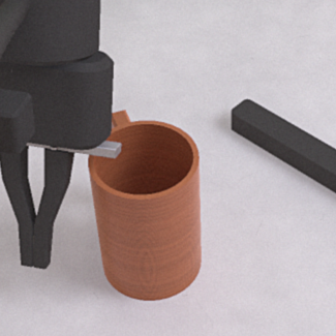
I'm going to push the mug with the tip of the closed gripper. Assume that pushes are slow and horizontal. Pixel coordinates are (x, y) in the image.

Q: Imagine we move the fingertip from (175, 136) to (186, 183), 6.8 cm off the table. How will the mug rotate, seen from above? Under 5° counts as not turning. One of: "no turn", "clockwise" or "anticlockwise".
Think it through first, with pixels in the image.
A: In the image, it goes mostly down.
The center of mass is at (145, 211). Projected to the push's height, it's at (143, 187).
The push's line passes right of the center of mass.
Pushing down, right of the center of mass, turns it clockwise.
Answer: clockwise
